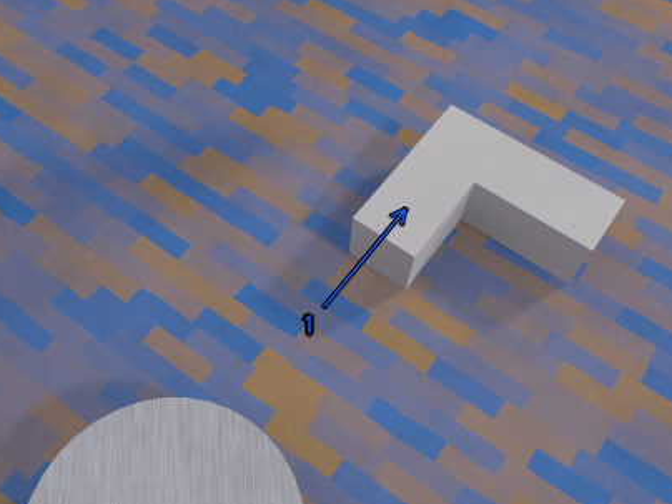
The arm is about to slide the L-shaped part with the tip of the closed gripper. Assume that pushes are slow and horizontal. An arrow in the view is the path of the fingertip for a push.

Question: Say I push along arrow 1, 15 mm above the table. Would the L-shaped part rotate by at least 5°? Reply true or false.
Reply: true
